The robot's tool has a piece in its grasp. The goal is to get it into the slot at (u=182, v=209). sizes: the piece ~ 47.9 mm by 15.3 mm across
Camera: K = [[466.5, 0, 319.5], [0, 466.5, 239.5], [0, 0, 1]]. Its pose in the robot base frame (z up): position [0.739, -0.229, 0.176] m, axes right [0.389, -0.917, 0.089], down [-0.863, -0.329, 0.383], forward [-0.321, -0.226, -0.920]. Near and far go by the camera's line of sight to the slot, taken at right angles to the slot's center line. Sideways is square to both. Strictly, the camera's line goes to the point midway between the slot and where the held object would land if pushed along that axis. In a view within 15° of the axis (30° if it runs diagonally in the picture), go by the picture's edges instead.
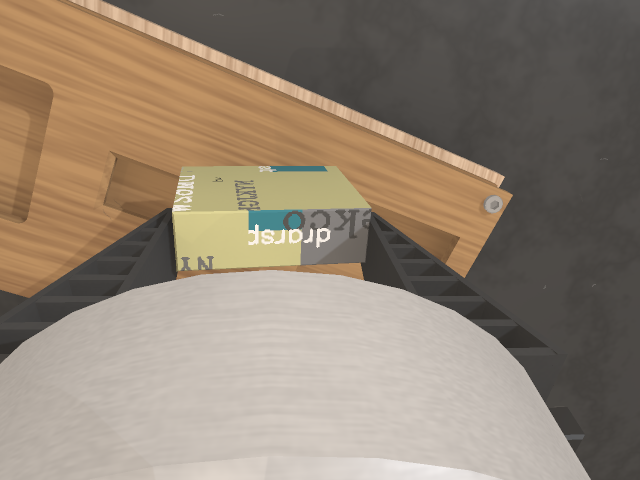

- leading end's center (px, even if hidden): (261, 189)
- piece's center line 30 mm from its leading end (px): (271, 225)
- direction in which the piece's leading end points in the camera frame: [-0.20, -0.41, 0.89]
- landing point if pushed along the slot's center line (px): (261, 183)

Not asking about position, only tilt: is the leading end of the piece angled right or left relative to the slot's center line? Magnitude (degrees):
left, 7°

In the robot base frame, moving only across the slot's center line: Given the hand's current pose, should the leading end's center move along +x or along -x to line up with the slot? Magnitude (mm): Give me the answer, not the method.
-x, 18.4 mm

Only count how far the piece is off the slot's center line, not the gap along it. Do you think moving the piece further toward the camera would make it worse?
Yes

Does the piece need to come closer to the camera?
No.

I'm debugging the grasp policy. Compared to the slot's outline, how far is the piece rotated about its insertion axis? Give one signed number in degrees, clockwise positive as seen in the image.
-20°

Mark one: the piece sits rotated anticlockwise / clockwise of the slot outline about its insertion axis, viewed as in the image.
anticlockwise

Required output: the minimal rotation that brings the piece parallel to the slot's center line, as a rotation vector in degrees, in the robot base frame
[-7, 0, 0]

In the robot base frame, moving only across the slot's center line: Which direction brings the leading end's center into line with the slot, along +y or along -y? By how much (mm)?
+y, 21.3 mm

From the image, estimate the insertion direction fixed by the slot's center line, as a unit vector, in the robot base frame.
[0.00, 0.00, -1.00]
